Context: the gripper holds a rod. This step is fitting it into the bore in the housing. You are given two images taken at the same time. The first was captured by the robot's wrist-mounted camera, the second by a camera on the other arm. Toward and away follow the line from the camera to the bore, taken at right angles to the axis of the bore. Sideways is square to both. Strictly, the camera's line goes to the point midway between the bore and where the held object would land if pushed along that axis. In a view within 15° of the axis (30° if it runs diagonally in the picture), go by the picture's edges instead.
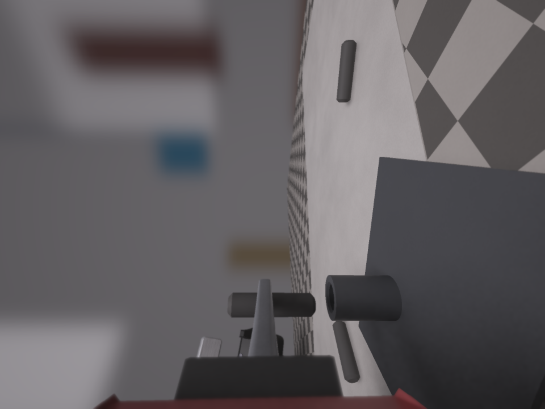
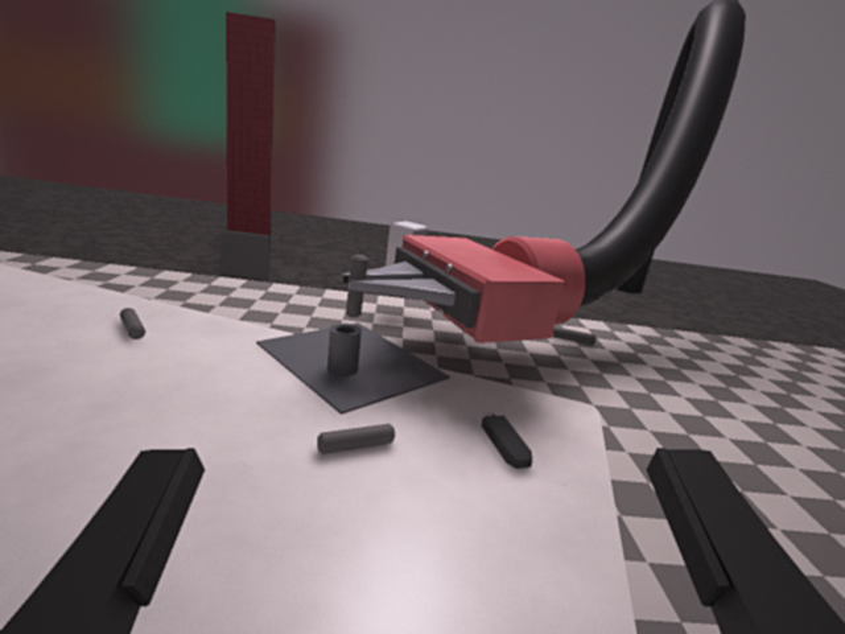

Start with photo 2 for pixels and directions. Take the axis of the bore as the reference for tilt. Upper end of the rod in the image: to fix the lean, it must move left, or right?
left
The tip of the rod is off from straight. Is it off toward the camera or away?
toward
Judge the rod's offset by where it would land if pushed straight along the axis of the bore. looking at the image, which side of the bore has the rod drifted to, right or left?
right
